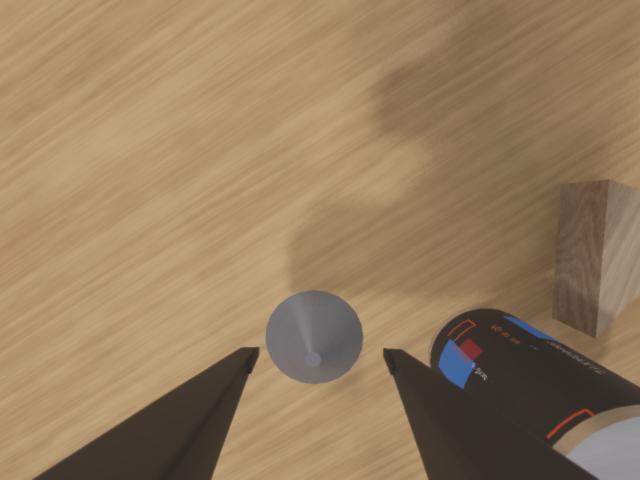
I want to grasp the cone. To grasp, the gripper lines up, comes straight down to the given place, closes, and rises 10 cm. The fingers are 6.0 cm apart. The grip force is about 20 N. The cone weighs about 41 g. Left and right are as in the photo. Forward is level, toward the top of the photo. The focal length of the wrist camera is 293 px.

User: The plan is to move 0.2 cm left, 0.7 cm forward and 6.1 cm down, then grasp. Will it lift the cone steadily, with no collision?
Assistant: No

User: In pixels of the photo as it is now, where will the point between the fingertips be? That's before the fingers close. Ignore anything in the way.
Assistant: (318, 298)

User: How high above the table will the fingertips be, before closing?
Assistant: 0.5 cm

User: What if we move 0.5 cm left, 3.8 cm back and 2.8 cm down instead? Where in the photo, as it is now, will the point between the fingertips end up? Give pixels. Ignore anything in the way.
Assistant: (312, 389)

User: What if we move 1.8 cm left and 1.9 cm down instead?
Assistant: (288, 334)
